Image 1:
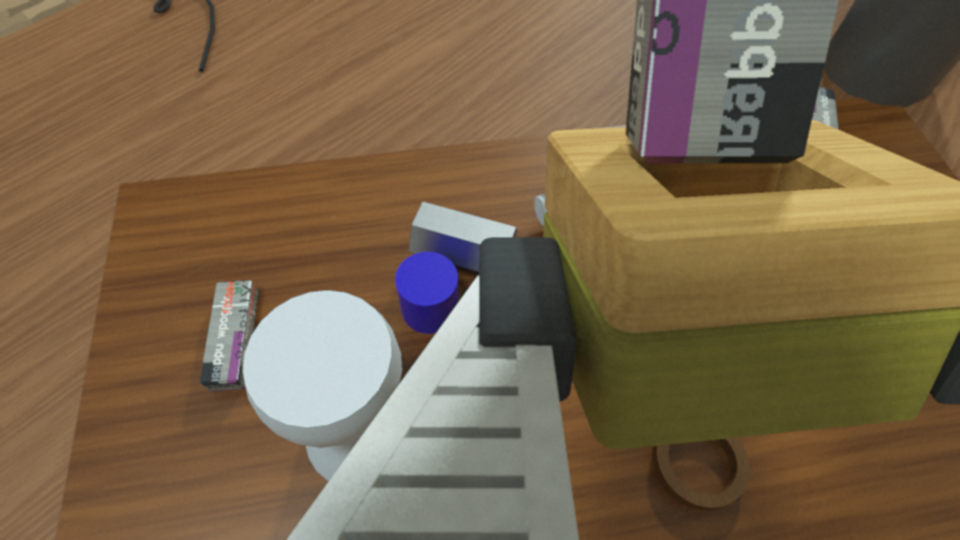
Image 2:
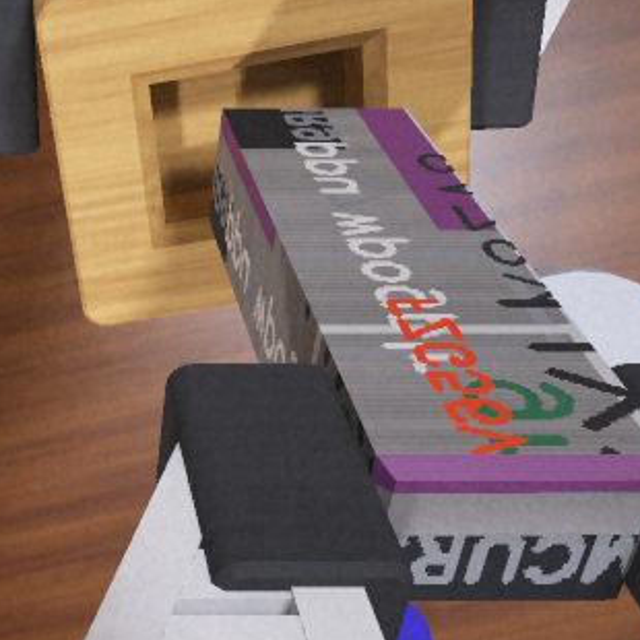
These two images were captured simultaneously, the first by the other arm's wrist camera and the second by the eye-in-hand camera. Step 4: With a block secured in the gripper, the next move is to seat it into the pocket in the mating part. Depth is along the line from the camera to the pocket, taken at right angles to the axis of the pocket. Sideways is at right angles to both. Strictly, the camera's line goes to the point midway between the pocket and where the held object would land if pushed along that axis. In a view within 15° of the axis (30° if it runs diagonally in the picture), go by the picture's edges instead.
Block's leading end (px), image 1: (705, 153)
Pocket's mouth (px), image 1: (742, 162)
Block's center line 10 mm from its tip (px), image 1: (721, 49)
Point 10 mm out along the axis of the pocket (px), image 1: (764, 58)
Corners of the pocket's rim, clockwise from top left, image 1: (636, 148), (788, 140), (865, 179), (684, 190)
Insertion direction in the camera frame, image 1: [0.01, 0.87, 0.49]
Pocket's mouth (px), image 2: (263, 144)
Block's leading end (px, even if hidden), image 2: (302, 161)
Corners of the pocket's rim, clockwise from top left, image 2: (150, 89), (367, 50), (371, 195), (167, 230)
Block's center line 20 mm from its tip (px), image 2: (365, 277)
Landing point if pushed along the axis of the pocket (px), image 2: (301, 159)
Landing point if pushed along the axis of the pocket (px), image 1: (704, 158)

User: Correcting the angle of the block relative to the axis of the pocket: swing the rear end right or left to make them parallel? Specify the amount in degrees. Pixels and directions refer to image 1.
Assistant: 2.1° right

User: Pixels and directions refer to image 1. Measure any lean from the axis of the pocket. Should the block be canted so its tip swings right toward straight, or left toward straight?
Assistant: Left

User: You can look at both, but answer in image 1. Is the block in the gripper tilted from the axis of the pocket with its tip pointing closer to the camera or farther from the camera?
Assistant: Closer

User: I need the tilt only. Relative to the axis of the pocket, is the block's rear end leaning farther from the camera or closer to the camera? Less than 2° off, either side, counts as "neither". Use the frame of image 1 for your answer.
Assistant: Farther

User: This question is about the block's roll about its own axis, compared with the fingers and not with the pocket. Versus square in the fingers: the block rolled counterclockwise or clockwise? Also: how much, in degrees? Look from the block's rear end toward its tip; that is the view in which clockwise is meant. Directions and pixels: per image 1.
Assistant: 0.0°

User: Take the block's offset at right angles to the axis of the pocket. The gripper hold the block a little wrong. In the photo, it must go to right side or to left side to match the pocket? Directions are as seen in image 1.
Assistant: Right side

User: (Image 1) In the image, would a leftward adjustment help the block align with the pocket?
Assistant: No

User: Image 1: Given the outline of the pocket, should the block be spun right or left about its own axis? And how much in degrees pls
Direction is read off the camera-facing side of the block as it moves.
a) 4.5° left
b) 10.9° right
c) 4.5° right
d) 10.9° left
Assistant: b

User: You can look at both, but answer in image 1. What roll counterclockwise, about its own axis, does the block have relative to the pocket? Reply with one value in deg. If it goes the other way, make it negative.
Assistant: -10.9

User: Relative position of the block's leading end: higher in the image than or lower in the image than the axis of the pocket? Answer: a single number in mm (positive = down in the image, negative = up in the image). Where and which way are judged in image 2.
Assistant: +1.3

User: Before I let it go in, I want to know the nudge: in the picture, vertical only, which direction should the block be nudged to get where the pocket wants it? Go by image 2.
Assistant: Up
